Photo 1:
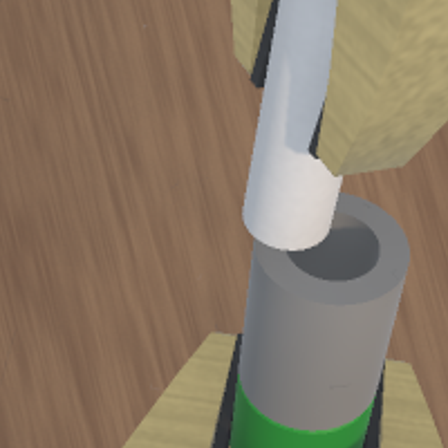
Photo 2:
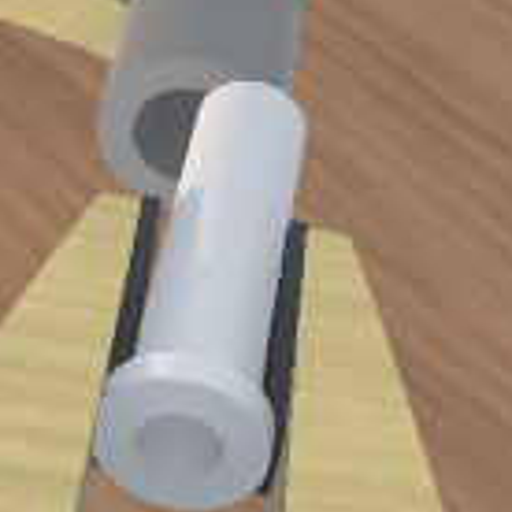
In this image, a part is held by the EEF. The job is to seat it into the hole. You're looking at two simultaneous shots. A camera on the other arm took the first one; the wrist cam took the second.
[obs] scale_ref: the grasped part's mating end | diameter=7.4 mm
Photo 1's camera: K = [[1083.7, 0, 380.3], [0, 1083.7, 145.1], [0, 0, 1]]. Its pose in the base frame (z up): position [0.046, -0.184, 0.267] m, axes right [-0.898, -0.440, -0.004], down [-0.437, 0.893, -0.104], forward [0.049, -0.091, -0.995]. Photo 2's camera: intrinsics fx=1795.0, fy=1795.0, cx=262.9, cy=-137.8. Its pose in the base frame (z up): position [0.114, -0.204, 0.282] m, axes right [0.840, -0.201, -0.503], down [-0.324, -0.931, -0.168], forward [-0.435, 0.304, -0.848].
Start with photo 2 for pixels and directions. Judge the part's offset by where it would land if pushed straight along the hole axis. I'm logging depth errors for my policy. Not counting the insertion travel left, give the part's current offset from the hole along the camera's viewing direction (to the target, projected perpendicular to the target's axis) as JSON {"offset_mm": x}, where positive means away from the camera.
{"offset_mm": -2.1}
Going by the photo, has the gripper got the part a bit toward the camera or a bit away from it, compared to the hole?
A bit toward the camera, 2.1 mm.
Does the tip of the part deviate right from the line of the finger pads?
yes
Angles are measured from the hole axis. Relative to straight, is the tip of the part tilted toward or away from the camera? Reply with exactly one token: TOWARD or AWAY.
TOWARD
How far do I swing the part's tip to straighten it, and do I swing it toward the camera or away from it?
2°, away from the camera
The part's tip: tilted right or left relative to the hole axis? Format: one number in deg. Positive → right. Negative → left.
+2
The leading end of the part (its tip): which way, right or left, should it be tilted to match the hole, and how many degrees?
Left, 2°
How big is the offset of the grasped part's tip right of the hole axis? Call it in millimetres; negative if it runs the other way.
+4.0
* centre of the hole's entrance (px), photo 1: (332, 245)
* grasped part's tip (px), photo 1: (286, 217)
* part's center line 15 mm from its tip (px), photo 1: (316, 77)
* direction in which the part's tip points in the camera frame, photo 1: [-0.20, 0.74, 0.64]
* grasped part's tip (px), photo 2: (251, 125)
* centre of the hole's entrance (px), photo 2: (189, 136)
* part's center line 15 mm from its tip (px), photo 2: (217, 276)
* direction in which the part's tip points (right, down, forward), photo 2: [0.13, -0.49, 0.86]
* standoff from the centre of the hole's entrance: 0.3 mm
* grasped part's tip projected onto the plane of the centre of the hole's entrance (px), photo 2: (252, 122)
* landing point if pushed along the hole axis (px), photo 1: (286, 220)
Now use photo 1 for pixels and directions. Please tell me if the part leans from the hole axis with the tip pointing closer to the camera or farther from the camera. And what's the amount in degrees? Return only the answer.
1° farther
